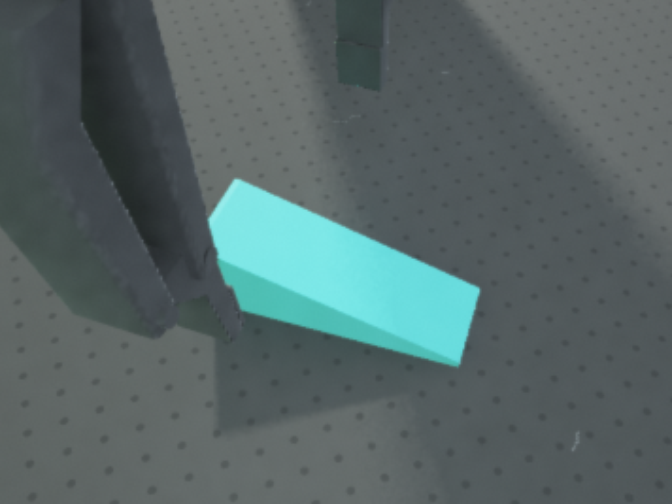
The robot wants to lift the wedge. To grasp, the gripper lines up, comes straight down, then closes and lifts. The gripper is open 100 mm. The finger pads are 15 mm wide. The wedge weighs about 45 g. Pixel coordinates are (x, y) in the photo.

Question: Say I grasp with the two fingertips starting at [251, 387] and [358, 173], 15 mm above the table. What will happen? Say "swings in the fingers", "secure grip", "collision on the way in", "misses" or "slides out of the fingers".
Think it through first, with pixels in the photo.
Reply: Way in: clear.
The fingers overlap it by 8 mm from their tips.
Width at the pads: 32 mm
Once gripped, the pads press on it head-on.
Weight: about 45 g
Center of mass: [313, 272], 0 mm horizontally from the middle of where it's gripped
The pads can hold that.
Answer: secure grip
